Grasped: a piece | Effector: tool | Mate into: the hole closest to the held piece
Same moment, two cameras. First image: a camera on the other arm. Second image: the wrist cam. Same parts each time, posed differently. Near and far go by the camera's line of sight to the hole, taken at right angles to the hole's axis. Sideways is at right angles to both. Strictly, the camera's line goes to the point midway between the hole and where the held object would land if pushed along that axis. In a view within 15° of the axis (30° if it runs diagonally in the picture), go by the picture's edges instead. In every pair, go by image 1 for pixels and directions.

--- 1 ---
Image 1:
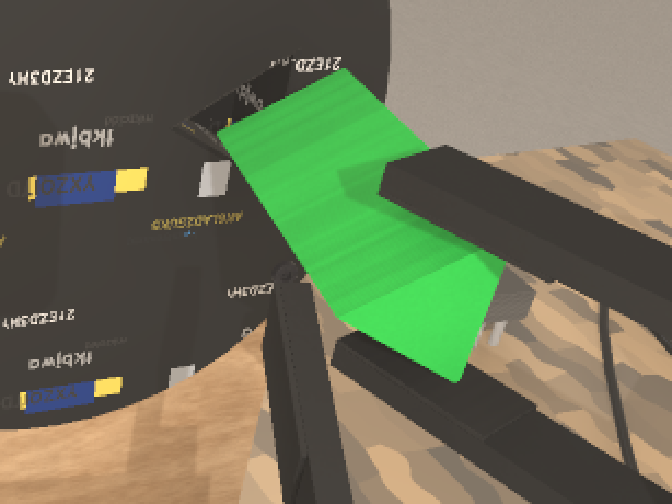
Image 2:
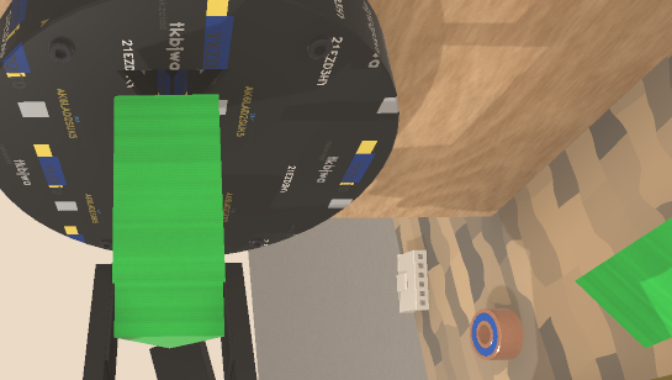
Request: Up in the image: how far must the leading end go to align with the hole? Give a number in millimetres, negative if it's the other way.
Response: -4.0
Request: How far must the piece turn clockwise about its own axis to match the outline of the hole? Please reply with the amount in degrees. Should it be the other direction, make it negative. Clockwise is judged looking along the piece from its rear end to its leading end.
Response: 0
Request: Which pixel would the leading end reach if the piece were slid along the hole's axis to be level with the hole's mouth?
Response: (267, 113)

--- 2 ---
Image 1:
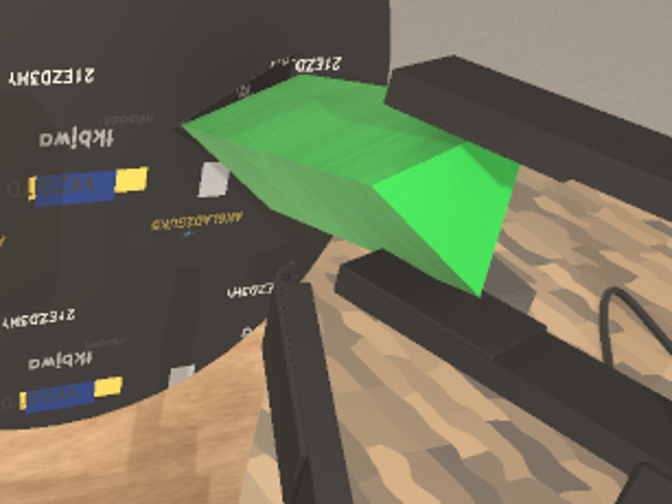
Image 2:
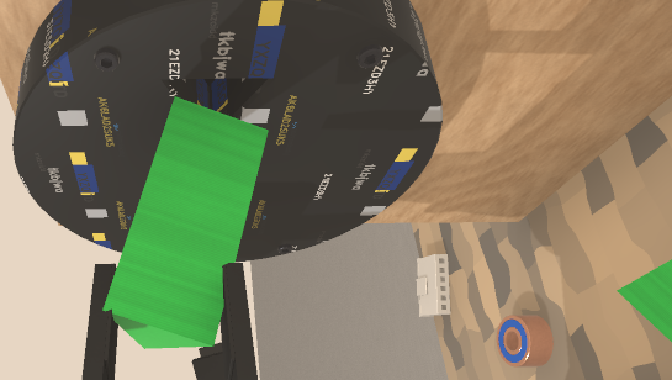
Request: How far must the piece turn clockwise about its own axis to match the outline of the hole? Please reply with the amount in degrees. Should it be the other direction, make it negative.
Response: -11
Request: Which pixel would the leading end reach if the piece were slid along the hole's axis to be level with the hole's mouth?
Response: (235, 122)
